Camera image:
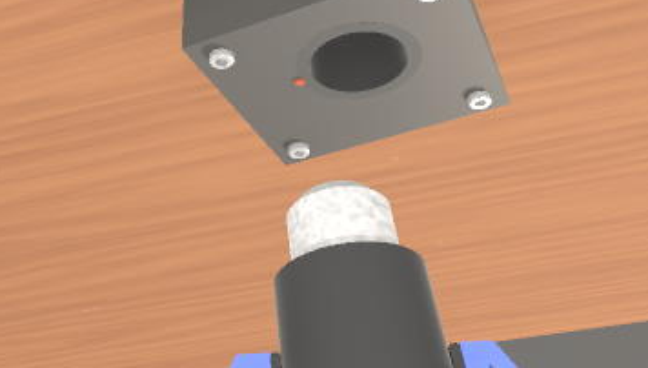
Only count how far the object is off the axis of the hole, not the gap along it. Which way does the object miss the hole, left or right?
left
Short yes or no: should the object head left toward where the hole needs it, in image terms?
No
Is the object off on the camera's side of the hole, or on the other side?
the other side
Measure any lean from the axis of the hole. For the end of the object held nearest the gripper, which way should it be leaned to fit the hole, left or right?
left
